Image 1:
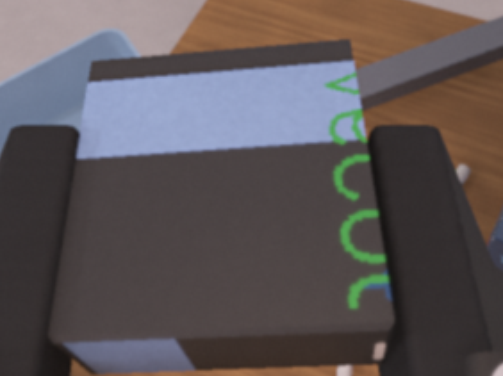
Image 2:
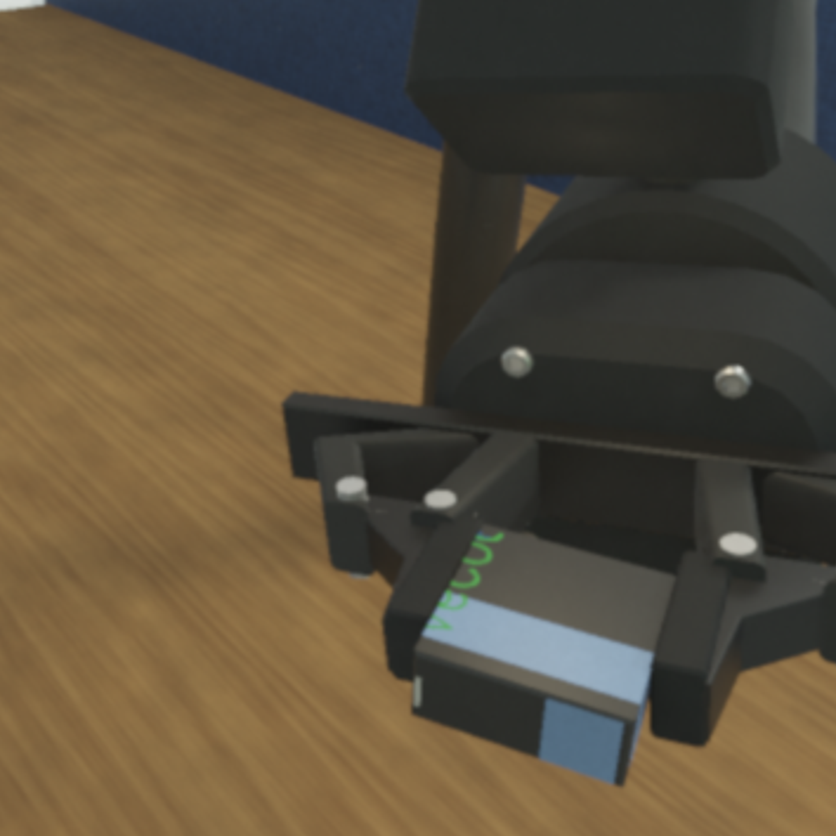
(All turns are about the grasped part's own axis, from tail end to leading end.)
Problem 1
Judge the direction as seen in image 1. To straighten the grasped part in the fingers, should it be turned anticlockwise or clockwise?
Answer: clockwise

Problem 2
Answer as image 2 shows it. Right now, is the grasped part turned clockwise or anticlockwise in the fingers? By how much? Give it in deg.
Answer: clockwise, 8 degrees

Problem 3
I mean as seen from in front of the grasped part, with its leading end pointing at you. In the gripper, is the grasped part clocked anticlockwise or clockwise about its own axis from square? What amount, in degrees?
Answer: clockwise, 8 degrees

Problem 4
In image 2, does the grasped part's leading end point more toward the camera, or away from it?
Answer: toward

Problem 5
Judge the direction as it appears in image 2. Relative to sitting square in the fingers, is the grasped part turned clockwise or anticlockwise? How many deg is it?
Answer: clockwise, 8 degrees
